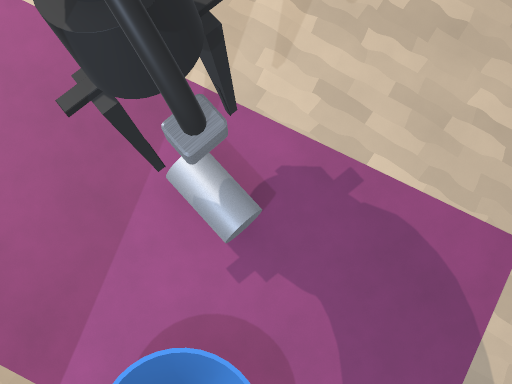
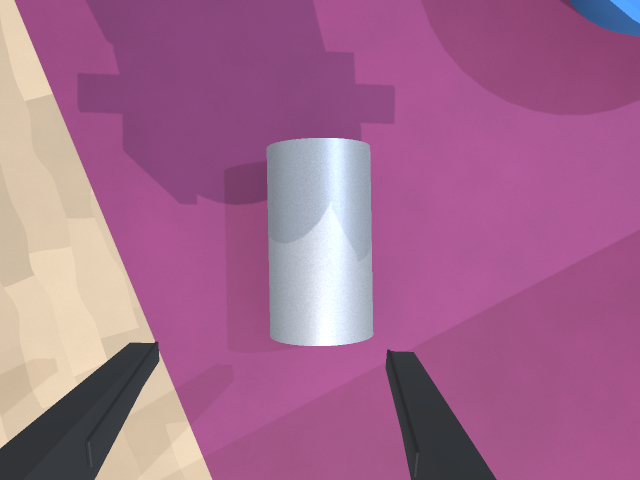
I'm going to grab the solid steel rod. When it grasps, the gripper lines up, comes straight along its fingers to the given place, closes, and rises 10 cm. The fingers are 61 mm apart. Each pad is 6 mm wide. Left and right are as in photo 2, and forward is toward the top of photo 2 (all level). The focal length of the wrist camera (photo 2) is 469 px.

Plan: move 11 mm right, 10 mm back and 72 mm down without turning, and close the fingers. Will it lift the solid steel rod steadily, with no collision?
No.
